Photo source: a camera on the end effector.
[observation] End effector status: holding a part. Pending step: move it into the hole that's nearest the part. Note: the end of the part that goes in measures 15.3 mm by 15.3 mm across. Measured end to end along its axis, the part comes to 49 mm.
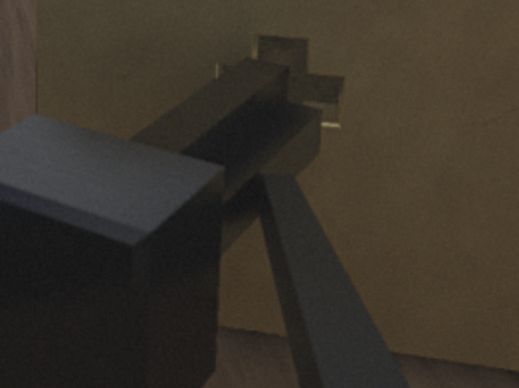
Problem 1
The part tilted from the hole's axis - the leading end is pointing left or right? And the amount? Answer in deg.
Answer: right, 19.5°
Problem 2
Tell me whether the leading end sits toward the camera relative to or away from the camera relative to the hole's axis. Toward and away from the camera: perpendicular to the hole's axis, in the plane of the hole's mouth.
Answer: away
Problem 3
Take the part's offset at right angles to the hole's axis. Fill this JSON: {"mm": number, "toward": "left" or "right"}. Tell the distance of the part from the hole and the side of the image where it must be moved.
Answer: {"mm": 1.2, "toward": "right"}
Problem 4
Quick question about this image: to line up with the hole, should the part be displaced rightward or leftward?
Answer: It should be displaced rightward.
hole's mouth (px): x=277, y=95
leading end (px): x=264, y=117
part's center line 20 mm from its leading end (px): x=192, y=179
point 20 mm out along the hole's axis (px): x=266, y=167
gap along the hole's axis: 4.2 mm
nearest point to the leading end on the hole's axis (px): x=275, y=108
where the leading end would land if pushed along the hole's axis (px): x=266, y=103
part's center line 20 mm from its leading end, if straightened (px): x=250, y=195
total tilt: 19.5°
